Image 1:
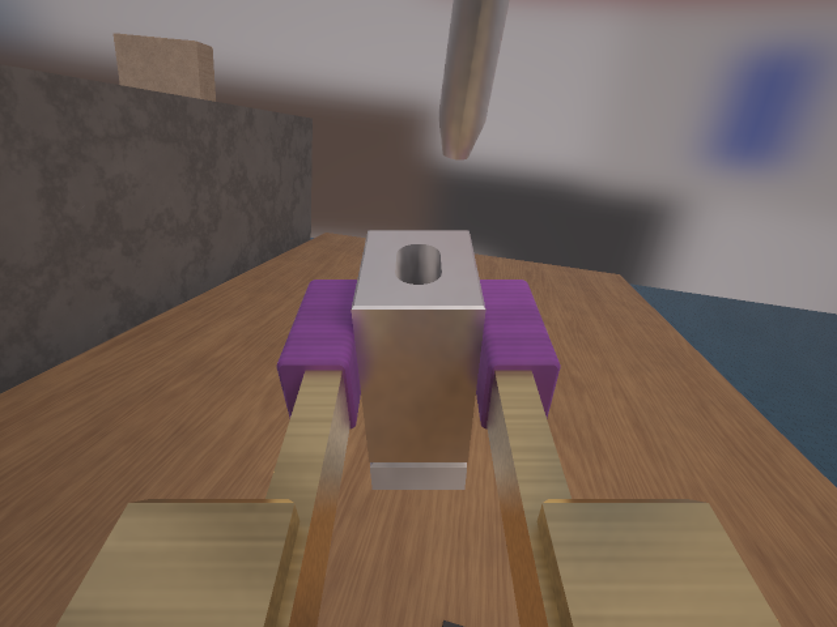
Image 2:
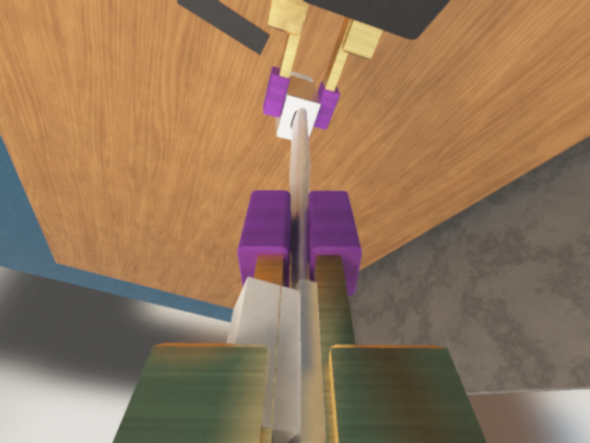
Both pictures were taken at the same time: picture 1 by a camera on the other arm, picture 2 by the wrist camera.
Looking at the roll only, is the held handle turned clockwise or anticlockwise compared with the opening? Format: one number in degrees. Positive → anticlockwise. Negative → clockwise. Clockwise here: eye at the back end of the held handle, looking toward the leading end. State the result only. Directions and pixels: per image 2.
-5

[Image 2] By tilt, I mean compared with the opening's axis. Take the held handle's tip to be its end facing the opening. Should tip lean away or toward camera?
toward

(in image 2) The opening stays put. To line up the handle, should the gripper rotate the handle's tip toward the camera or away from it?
Rotate the tip 6° toward the camera.

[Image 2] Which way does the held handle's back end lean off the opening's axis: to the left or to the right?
left

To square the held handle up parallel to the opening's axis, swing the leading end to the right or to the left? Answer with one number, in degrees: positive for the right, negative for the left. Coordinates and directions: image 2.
-4

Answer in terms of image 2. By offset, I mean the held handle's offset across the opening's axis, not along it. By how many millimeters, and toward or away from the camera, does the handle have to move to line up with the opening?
11.6 mm away from the camera.

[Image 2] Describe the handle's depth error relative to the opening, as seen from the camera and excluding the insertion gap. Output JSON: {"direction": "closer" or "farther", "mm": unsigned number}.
{"direction": "closer", "mm": 11.6}

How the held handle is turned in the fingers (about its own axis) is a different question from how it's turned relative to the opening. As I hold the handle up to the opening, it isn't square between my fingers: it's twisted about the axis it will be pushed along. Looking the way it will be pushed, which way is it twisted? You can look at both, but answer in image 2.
Clockwise

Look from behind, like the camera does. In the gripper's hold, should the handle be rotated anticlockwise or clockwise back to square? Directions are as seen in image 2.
It should be rotated anticlockwise by 22 degrees.
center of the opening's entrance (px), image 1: (418, 262)
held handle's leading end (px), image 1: (456, 149)
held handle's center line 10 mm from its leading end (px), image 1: (473, 43)
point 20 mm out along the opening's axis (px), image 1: (418, 130)
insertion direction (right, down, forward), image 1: [0.00, 0.80, 0.60]
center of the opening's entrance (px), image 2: (298, 120)
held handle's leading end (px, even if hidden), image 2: (299, 115)
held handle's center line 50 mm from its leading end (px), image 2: (299, 162)
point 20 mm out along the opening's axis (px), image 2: (301, 137)
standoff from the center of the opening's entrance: 20.7 mm
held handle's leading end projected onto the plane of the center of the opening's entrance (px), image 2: (296, 99)
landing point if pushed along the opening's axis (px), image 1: (448, 302)
